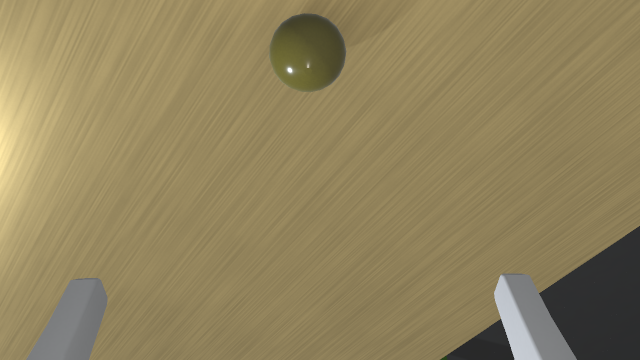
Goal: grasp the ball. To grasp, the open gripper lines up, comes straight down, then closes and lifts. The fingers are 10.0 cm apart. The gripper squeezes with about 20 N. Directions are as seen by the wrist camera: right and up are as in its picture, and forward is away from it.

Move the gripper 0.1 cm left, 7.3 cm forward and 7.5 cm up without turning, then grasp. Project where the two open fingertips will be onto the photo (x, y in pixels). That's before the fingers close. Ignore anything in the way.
(180, 57) and (433, 58)

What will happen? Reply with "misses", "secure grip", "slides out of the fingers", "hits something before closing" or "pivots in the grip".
secure grip

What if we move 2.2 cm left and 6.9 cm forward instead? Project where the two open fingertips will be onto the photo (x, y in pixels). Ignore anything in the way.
(123, 251) and (381, 248)

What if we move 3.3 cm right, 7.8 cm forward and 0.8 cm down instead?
(266, 269) and (511, 266)
